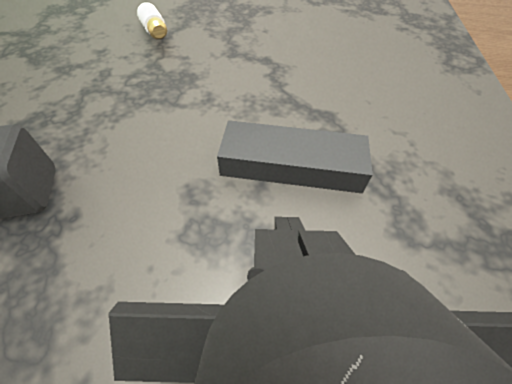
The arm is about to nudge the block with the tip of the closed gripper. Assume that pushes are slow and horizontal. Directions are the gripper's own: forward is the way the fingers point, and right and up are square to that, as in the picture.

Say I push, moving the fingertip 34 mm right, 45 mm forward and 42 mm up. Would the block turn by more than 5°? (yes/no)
yes

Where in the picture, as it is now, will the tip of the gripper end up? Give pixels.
(330, 152)

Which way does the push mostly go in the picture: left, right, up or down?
up

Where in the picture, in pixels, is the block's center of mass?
(293, 155)
